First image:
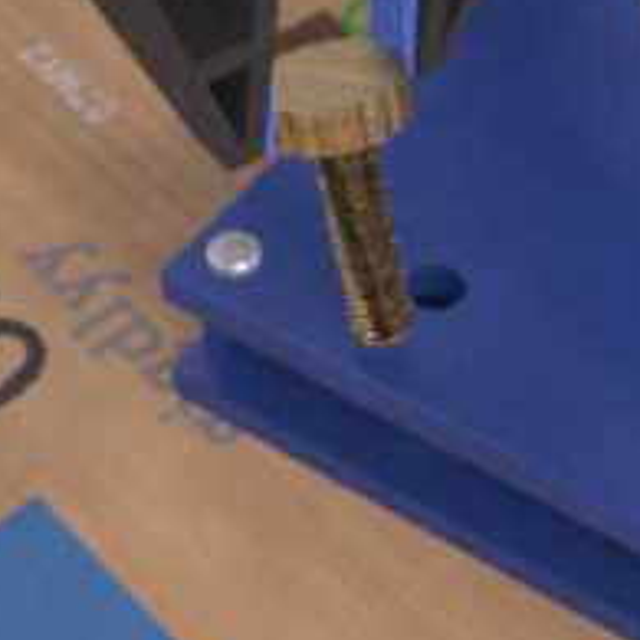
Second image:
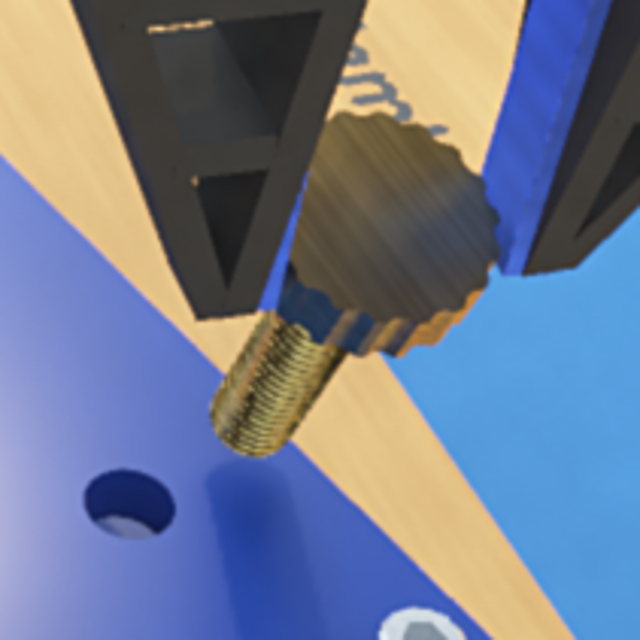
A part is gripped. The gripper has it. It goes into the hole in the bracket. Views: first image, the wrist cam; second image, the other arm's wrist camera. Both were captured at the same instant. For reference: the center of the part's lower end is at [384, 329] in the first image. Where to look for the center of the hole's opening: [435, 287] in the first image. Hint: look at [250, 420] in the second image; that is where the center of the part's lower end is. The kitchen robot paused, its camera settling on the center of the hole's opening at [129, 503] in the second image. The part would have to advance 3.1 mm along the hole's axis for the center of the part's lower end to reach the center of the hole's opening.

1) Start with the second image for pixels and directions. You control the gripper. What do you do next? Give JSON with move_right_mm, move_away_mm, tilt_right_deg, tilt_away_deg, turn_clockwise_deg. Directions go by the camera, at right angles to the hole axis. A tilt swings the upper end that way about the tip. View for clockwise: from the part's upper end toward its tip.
{"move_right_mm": -6.8, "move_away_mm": -7.2, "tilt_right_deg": -9, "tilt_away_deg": 17, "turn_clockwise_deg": 0}
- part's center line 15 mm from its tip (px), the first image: [355, 202]
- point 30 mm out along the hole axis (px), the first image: [452, 72]
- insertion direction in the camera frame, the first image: [-0.10, 0.65, 0.75]
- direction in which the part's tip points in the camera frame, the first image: [0.12, 0.81, 0.57]
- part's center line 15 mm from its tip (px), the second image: [314, 319]
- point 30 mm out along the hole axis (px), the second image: [195, 161]
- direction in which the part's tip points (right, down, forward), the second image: [-0.14, 0.52, 0.84]
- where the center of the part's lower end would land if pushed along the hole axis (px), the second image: [242, 451]
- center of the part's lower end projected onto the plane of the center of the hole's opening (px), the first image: [383, 348]
